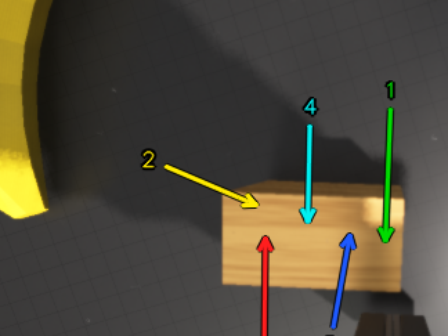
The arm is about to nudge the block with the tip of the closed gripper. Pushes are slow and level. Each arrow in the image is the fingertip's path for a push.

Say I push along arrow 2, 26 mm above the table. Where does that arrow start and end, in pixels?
From [166, 166] to [255, 204]

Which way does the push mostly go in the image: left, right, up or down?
right

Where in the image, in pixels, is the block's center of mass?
[324, 227]

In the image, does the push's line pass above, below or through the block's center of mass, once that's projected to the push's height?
Through it

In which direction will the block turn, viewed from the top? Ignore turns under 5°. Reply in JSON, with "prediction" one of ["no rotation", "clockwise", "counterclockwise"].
{"prediction": "no rotation"}
